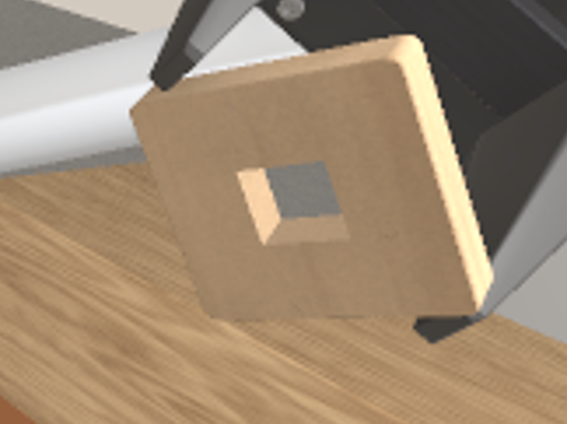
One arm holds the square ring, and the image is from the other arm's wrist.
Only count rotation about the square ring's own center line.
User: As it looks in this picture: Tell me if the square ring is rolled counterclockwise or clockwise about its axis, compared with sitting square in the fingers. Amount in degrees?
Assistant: Clockwise, 28.9°
